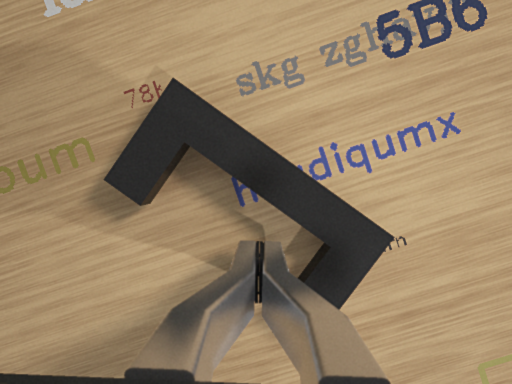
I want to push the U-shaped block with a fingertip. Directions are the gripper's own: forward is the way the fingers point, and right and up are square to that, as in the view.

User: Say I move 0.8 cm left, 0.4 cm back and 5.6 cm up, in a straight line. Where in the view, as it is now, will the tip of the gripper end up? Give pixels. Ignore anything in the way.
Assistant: (243, 153)

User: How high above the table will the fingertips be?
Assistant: 2.4 cm

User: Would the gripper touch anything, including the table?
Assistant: No.
